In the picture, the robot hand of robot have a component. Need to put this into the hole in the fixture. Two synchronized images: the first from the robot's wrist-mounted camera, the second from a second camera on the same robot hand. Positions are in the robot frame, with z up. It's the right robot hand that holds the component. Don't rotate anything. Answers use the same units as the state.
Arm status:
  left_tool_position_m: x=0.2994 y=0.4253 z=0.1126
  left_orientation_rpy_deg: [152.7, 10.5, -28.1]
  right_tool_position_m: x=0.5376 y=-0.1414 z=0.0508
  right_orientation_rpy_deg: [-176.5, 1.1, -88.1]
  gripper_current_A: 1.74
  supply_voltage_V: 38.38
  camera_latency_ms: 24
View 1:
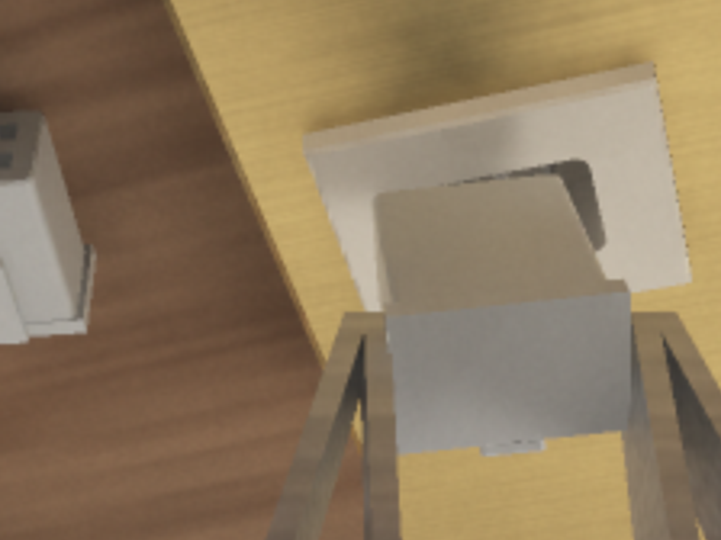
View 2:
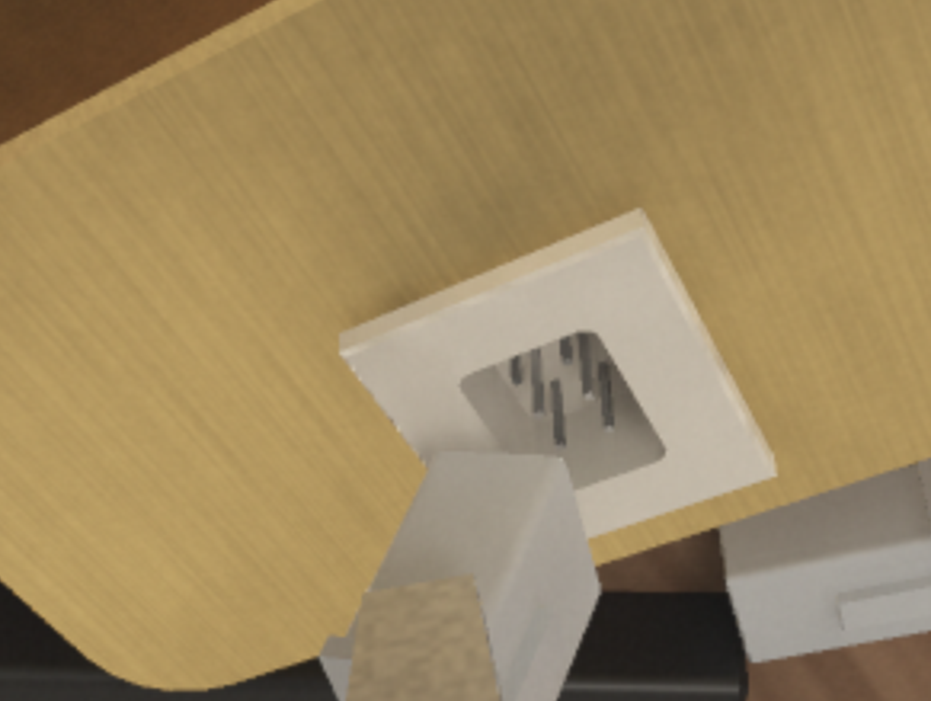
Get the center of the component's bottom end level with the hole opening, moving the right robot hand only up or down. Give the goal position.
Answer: x=0.5376 y=-0.1414 z=0.0440
